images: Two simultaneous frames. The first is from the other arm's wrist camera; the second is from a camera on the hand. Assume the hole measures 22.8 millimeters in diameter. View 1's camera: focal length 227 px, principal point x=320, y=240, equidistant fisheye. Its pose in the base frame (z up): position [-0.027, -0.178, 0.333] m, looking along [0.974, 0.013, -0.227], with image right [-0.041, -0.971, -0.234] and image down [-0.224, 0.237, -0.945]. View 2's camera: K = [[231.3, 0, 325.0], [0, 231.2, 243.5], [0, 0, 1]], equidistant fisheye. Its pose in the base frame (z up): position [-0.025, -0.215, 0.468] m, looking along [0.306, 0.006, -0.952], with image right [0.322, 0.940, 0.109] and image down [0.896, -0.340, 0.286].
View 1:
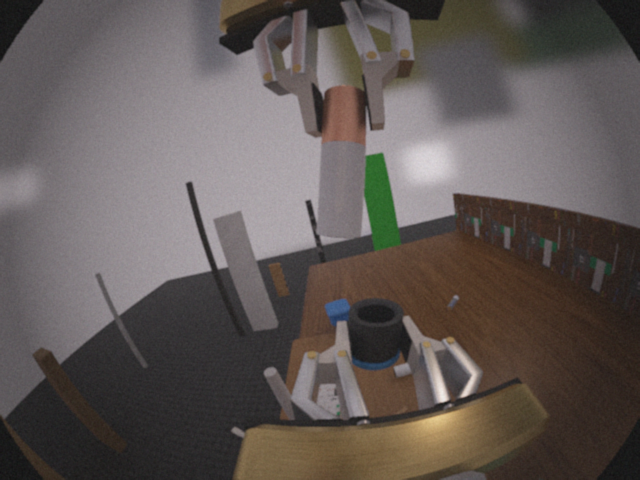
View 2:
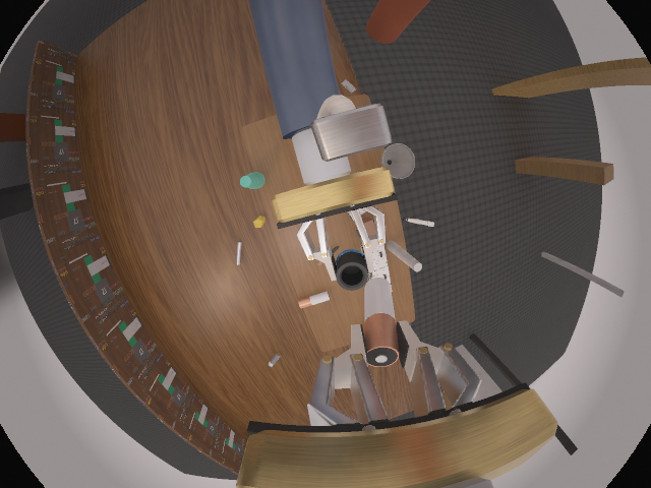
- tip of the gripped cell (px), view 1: x=338, y=235
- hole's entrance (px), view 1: x=376, y=310
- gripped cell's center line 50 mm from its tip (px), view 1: x=344, y=130
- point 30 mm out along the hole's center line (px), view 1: x=378, y=263
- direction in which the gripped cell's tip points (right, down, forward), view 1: [-0.05, 0.99, 0.16]
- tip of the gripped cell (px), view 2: x=377, y=287
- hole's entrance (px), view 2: x=352, y=276
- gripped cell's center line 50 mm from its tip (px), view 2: x=380, y=333
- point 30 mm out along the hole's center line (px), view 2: x=353, y=292
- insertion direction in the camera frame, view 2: [0.07, -0.34, 0.94]
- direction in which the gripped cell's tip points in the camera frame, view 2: [0.14, -0.43, 0.89]
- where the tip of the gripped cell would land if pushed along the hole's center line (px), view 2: x=370, y=262
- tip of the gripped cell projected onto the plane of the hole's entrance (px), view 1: x=340, y=324
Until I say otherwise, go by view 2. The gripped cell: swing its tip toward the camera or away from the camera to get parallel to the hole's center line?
away
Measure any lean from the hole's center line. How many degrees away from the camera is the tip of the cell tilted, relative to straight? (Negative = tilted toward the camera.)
-4°
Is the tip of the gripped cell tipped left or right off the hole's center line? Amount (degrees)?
right, 6 deg
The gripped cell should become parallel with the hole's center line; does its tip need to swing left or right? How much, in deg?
left, 6 deg
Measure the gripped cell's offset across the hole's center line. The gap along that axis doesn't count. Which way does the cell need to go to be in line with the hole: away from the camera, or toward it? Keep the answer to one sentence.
It needs to go away from the camera.
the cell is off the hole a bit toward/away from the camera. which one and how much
toward, 12 mm
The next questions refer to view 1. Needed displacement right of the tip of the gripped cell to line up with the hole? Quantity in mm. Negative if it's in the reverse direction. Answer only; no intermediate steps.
20
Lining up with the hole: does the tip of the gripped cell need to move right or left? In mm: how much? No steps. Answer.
right, 20 mm
